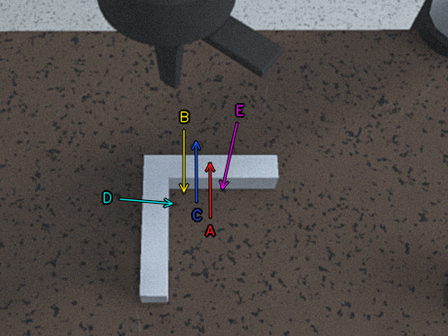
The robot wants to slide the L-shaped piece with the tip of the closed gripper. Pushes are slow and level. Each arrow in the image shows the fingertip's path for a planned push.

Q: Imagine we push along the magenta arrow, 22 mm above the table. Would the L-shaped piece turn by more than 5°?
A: Yes
